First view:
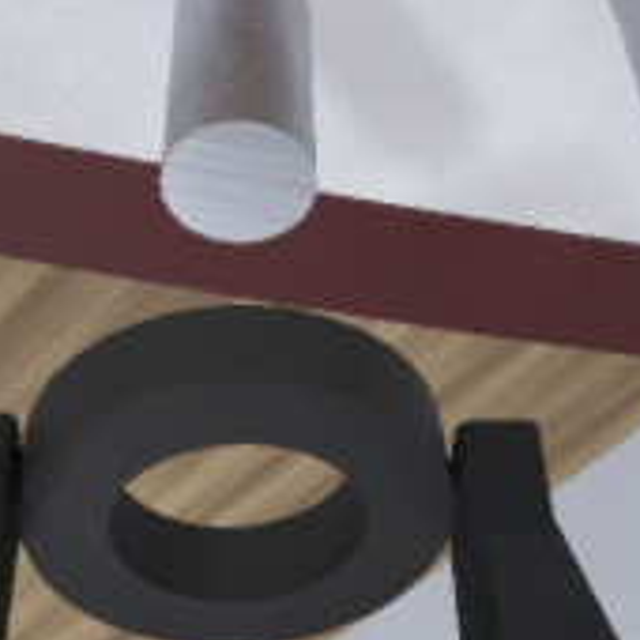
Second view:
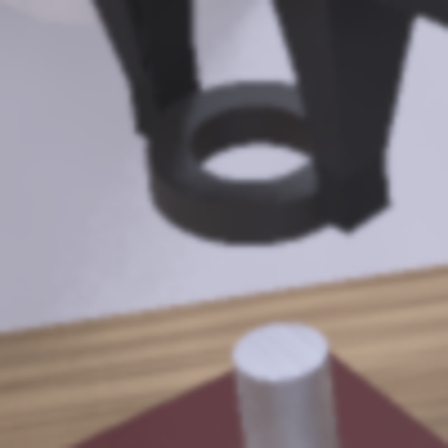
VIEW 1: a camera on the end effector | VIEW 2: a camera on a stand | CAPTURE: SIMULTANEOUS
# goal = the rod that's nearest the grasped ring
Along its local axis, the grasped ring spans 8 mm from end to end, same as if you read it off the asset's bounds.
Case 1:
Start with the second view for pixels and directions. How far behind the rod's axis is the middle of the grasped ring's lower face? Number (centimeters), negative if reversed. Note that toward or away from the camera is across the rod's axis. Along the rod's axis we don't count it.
-0.03

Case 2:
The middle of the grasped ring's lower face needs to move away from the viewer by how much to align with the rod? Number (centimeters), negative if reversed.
0.03

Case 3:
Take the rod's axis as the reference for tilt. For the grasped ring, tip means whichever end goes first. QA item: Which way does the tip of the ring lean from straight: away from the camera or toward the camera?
The tip leans 2° away from the camera.

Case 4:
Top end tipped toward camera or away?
toward

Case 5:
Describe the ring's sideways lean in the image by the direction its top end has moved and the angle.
Right, 2°

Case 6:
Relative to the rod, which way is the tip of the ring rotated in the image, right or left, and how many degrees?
Left, 2 degrees
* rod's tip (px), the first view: [238, 183]
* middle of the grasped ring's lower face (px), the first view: [233, 451]
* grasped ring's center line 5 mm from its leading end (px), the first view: [236, 499]
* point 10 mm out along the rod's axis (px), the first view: [237, 253]
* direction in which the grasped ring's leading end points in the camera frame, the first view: [-0.06, -0.52, 0.85]
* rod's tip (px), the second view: [280, 351]
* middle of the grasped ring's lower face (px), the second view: [256, 183]
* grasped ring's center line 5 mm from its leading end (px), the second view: [254, 157]
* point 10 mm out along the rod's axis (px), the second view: [274, 301]
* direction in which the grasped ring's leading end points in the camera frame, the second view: [-0.05, 0.76, 0.65]
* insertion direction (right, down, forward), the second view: [0.00, 0.78, 0.62]
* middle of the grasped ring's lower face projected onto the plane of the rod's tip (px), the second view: [277, 353]
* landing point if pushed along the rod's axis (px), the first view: [238, 188]
